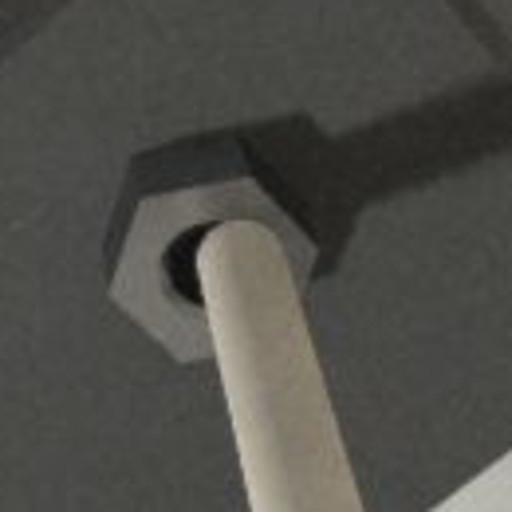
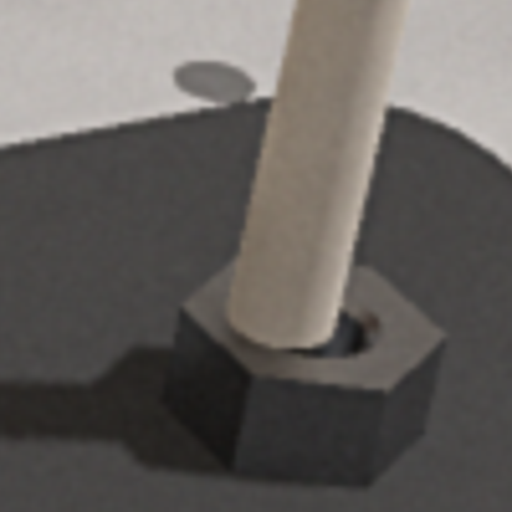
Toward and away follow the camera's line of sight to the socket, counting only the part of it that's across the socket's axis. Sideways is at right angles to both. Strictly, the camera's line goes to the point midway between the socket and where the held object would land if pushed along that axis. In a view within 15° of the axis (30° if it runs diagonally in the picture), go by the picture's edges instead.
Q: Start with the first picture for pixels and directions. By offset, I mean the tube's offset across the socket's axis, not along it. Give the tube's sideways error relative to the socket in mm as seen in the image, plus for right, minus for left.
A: +2.3 mm

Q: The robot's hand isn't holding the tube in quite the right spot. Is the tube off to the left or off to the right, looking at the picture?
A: It's off to the right.

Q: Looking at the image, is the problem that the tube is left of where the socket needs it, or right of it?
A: It's right of it.

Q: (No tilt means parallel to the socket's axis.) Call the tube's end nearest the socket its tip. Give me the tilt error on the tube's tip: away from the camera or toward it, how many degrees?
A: Away from the camera, 2°

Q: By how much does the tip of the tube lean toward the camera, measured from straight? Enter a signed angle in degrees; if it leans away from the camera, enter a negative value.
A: -2°

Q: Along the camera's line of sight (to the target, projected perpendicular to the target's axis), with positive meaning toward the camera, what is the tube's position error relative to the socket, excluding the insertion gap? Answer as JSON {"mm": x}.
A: {"mm": 0.6}

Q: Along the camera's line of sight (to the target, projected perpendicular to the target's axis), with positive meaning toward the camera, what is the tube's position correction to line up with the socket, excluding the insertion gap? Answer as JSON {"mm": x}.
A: {"mm": -0.6}
